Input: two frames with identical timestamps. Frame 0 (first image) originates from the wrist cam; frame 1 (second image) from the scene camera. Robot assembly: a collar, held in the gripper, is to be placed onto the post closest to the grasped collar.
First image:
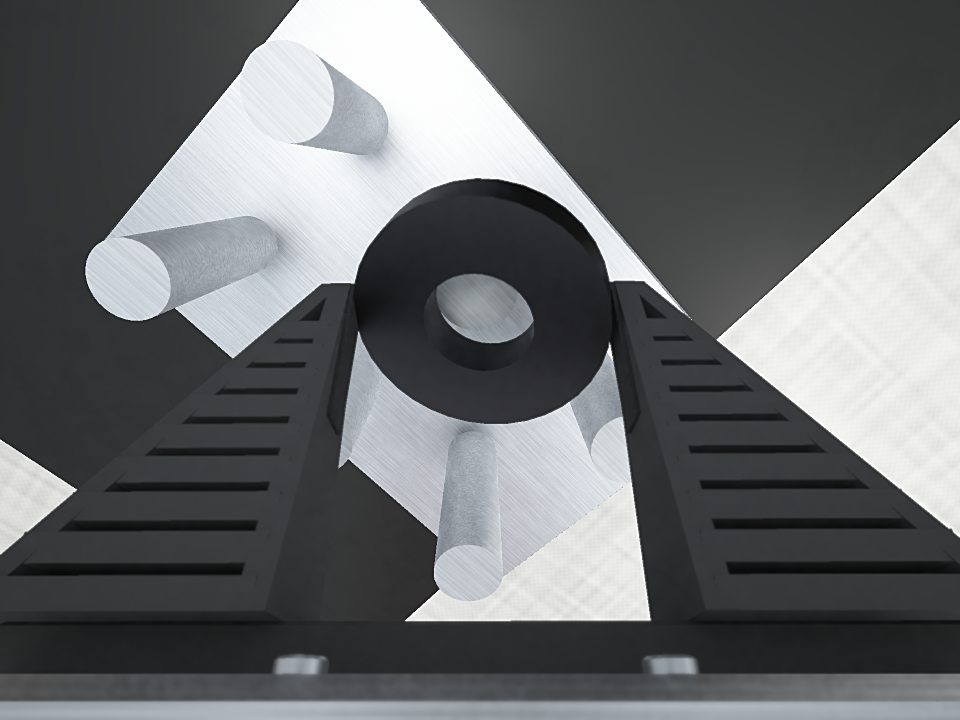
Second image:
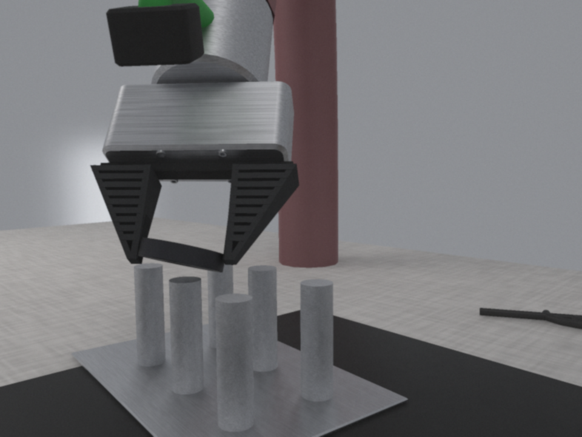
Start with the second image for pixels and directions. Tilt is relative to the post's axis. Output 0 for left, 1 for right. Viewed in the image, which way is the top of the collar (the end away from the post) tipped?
1
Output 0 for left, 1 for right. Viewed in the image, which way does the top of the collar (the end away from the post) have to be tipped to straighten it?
0
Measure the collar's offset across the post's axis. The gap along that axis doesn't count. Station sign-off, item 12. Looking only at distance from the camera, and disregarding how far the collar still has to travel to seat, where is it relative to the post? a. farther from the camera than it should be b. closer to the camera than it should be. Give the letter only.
a
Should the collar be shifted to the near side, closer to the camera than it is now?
Yes
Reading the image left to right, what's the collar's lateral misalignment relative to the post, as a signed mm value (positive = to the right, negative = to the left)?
-1.9 mm
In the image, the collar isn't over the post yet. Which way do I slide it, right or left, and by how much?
Right, 1.9 mm
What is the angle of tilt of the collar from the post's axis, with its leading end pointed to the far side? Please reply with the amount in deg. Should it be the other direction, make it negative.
-12
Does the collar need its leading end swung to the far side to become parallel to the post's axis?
Yes
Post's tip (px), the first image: (476, 290)
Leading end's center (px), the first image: (486, 299)
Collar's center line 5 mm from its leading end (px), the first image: (482, 313)
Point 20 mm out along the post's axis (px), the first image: (474, 316)
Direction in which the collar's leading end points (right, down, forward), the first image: [0.18, -0.56, 0.81]
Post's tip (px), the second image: (185, 279)
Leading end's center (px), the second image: (180, 264)
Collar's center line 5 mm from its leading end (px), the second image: (183, 254)
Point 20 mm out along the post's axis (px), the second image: (184, 240)
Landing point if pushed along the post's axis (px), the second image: (181, 279)
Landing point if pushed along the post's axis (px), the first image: (486, 290)
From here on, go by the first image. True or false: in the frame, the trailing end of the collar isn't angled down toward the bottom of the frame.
False
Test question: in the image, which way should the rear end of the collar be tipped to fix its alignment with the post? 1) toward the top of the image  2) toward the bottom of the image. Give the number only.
1
